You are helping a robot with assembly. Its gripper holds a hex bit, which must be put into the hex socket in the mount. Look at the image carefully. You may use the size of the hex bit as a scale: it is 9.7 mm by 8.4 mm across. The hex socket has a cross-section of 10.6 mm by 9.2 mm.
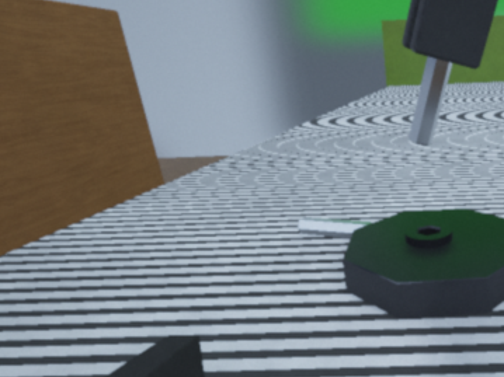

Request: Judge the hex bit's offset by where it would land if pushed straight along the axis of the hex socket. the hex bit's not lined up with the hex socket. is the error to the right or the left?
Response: to the left
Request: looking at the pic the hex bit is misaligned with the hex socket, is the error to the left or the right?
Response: to the left
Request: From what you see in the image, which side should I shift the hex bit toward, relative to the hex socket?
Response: The right
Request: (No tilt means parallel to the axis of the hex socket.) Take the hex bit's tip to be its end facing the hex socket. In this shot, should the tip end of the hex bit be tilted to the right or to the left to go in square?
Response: It should be tilted to the right.
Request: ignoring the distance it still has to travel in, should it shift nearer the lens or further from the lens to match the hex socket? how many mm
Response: further from the lens, 5.5 mm
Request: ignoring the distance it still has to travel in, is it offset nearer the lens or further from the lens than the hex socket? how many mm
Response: nearer the lens, 5.5 mm
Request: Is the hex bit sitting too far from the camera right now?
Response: No
